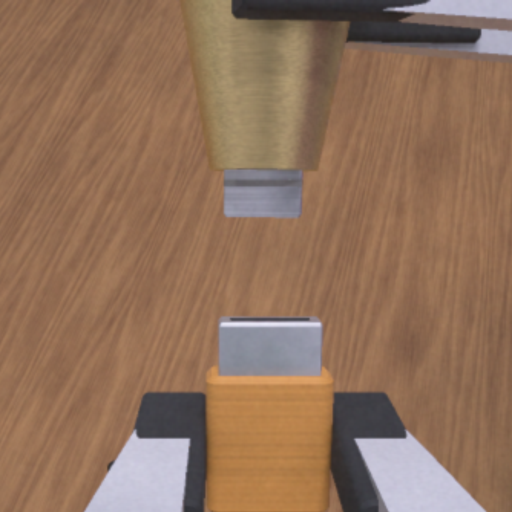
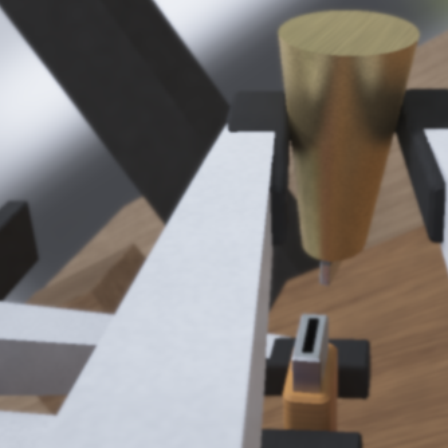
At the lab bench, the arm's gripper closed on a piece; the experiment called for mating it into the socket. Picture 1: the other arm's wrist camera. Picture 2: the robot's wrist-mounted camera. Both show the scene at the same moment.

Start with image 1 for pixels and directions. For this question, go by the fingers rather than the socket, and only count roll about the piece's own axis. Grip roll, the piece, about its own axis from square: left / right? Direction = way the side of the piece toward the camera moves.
left
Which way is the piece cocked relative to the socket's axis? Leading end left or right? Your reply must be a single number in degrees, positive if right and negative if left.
0
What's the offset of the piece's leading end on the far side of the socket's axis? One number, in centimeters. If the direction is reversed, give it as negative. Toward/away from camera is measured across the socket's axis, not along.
0.34
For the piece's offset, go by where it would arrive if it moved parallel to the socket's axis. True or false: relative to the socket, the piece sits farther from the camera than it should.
True
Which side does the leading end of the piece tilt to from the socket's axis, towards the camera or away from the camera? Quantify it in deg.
towards, 4°
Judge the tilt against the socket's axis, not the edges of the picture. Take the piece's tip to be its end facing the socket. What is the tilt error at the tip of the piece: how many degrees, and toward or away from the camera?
4° toward the camera
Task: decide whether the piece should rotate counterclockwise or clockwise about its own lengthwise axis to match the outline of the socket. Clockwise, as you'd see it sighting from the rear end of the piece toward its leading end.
counterclockwise
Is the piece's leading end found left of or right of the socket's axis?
left
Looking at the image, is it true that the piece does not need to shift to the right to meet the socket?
No
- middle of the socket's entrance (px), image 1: [269, 319]
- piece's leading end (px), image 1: [262, 217]
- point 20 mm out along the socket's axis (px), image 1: [272, 145]
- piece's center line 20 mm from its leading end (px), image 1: [265, 39]
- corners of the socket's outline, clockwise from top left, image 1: [229, 317], [309, 317], [310, 320], [229, 320]
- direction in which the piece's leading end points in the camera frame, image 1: [-0.01, 0.98, 0.22]
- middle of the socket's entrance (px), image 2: [310, 335]
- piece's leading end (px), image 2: [332, 270]
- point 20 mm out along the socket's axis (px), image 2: [309, 225]
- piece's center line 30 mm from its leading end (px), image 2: [345, 91]
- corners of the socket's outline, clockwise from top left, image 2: [308, 317], [319, 318], [313, 353], [301, 353]
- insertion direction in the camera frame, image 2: [0.02, 0.94, 0.33]
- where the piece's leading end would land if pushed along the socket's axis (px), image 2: [332, 333]
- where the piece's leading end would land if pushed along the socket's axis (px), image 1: [261, 314]
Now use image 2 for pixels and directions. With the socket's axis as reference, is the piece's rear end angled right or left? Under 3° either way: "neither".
right
